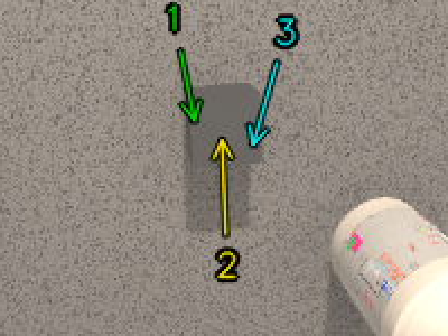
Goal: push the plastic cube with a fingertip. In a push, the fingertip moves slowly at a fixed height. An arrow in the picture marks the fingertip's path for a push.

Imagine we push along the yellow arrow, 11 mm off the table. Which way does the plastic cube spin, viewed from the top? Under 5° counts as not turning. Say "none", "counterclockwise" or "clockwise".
none

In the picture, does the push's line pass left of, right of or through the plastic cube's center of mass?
Through it

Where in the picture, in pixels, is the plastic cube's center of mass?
[222, 123]

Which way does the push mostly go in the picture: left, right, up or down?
up
